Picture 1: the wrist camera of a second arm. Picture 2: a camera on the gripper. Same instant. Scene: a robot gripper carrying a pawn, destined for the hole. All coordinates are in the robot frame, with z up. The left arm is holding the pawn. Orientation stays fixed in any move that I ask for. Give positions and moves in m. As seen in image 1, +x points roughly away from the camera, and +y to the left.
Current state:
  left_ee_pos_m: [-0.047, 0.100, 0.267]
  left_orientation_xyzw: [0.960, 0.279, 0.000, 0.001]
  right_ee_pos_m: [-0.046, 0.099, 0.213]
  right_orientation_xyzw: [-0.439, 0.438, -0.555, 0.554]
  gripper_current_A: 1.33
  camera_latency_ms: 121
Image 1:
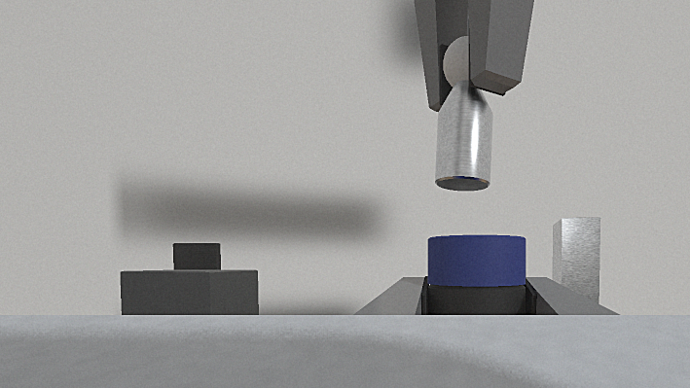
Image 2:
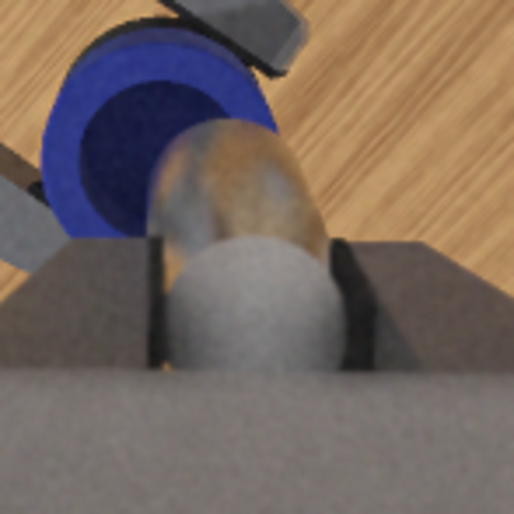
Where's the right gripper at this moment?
[-0.046, 0.099, 0.213]
